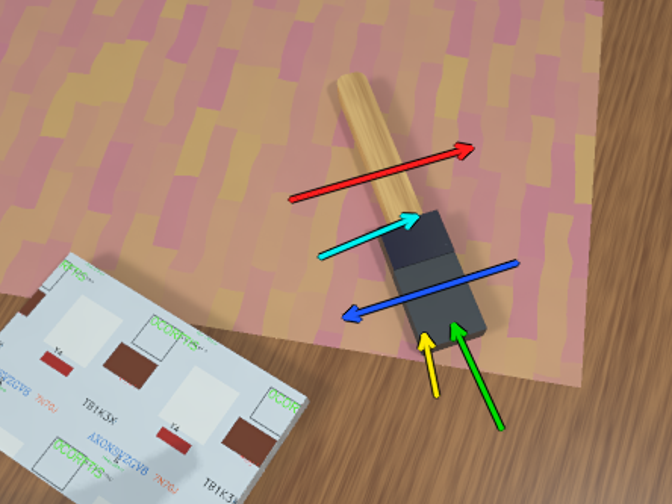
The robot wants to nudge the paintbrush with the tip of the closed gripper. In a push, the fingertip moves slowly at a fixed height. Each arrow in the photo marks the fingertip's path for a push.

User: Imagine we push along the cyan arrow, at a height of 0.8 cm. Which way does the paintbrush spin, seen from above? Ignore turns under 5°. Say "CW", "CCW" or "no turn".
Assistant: CCW
